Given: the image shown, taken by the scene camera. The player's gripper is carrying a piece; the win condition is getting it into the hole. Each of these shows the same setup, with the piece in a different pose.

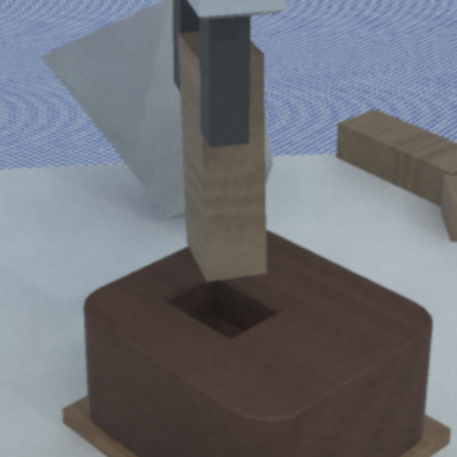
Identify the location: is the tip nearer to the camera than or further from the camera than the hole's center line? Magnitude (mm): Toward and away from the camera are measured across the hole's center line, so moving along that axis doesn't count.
2.1 mm nearer
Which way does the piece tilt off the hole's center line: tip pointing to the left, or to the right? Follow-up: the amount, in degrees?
1.7° right
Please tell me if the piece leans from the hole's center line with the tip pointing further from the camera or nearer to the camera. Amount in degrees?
1.5° nearer
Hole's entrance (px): (221, 304)

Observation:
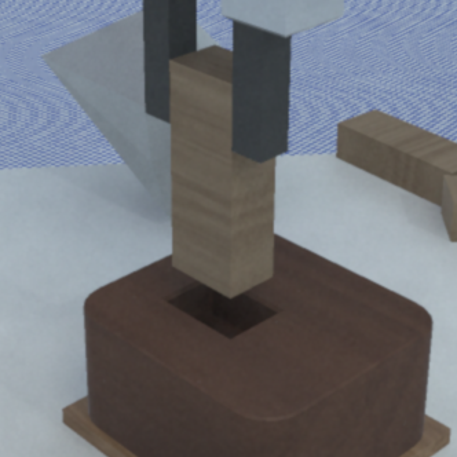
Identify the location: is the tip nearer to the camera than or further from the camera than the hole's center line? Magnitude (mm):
0.0 mm
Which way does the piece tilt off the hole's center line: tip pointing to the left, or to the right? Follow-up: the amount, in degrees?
0.0°
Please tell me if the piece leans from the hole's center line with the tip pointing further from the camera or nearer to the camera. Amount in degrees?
0.0°
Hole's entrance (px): (221, 304)

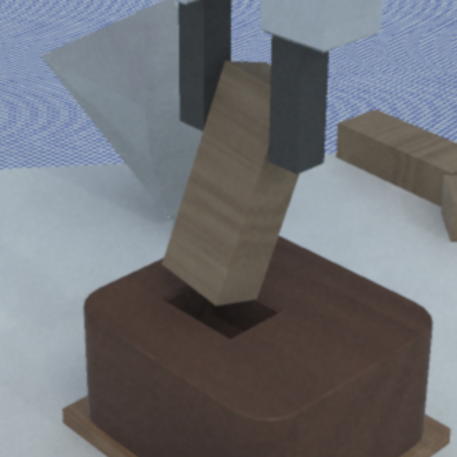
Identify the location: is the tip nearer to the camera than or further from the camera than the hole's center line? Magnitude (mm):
1.6 mm further
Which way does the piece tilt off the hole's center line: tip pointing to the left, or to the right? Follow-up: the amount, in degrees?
16.5° left
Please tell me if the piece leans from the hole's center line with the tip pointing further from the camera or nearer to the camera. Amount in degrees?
6.5° nearer
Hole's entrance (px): (221, 304)

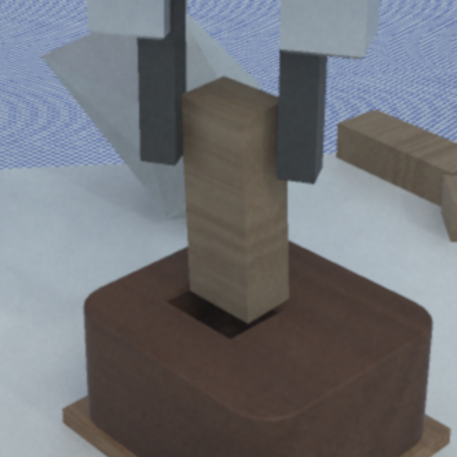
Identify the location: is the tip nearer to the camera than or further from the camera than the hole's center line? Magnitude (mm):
4.1 mm further
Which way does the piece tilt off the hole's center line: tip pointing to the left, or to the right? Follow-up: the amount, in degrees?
2.2° right
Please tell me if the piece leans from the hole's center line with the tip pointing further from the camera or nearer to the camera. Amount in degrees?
2.3° further
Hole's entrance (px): (221, 304)

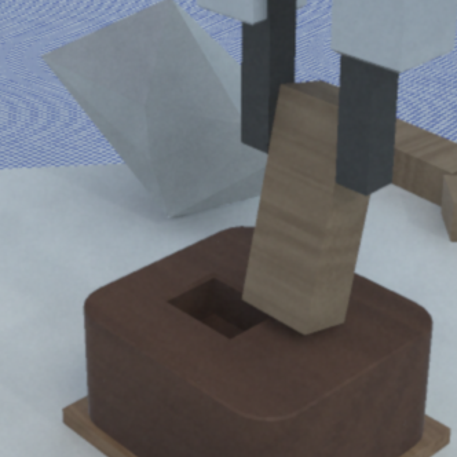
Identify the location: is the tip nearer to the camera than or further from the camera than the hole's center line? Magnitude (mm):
6.7 mm nearer
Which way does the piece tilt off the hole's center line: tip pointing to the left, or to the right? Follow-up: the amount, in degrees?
8.6° left
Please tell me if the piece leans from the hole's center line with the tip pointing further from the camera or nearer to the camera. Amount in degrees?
8.3° nearer
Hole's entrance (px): (221, 304)

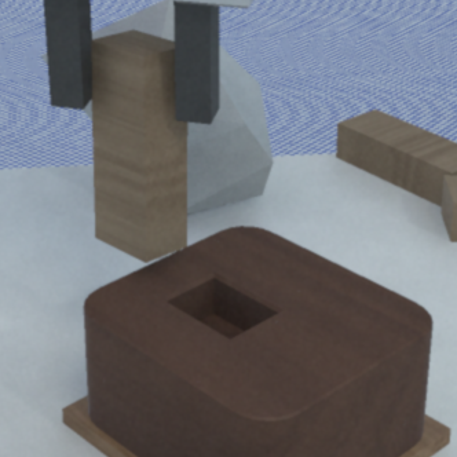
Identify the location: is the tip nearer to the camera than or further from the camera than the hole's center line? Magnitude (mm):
23.4 mm further
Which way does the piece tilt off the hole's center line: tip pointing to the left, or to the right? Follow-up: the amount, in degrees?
0.4° left
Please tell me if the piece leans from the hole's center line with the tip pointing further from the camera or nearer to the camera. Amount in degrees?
4.5° nearer
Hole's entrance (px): (221, 304)
